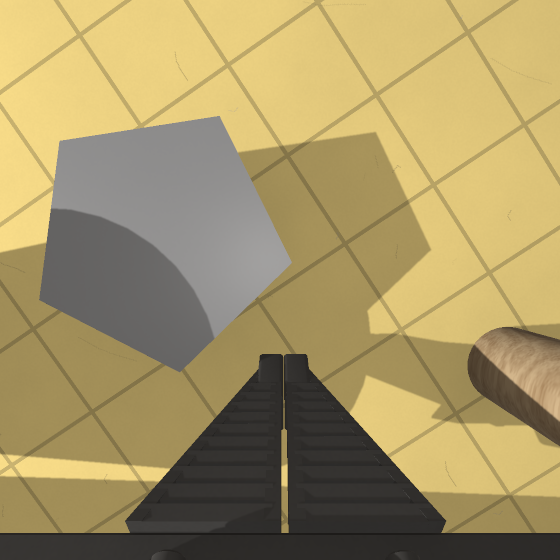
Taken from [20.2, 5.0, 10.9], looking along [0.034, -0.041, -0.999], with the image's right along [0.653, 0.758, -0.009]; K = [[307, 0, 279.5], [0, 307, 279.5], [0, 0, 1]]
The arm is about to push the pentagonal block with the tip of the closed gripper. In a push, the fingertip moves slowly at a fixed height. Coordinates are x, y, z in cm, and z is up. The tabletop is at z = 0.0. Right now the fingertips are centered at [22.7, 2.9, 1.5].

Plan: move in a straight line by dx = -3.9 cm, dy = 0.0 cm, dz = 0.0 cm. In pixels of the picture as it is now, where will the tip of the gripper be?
[200, 274]

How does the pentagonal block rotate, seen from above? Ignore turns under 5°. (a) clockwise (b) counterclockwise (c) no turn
c
